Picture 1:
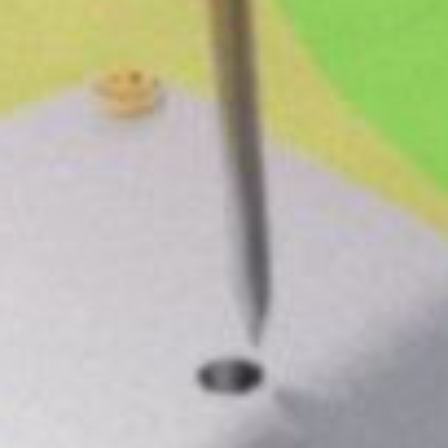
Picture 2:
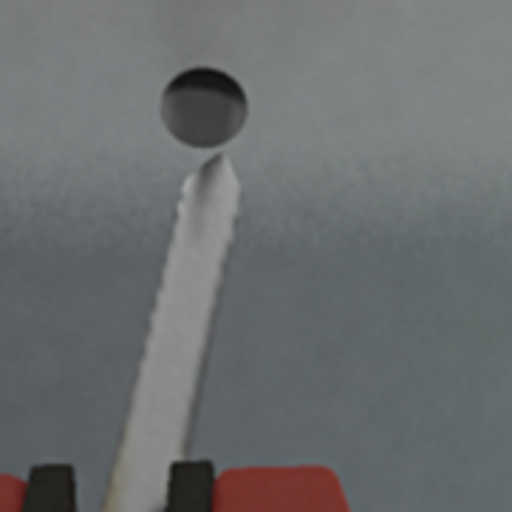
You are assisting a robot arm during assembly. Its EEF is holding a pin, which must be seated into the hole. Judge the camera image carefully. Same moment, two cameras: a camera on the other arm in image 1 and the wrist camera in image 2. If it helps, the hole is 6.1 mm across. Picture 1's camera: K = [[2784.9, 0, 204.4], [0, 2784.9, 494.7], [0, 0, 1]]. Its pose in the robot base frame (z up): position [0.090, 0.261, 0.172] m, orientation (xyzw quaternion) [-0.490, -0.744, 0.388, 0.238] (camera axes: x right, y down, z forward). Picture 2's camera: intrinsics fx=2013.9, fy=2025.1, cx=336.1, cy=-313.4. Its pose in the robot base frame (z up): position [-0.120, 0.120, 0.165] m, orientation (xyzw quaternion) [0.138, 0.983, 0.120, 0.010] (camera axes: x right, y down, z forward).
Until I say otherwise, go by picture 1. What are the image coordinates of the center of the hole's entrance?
(231, 376)
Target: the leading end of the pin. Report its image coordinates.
(256, 346)
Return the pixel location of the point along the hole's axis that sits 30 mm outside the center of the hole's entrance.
(223, 68)
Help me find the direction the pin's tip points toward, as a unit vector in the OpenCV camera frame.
[0.08, 0.79, 0.61]
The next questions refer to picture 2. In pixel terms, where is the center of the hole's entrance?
(203, 108)
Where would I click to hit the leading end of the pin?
(221, 154)
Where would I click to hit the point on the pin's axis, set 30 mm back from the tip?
(163, 406)
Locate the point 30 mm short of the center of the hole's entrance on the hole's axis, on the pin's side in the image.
(175, 351)
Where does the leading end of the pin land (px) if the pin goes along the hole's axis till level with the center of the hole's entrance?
(223, 133)
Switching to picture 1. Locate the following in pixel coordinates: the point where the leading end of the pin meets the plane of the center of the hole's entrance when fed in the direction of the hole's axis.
(257, 377)
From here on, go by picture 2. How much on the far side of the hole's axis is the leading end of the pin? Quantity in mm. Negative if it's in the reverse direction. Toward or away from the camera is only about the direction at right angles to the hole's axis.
1.8
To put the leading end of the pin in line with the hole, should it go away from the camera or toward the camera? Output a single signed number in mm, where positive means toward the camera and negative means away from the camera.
1.8
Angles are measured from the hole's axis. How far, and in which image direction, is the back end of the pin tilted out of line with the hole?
3.5° to the left
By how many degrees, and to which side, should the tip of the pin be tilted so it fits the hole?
3.5° to the left
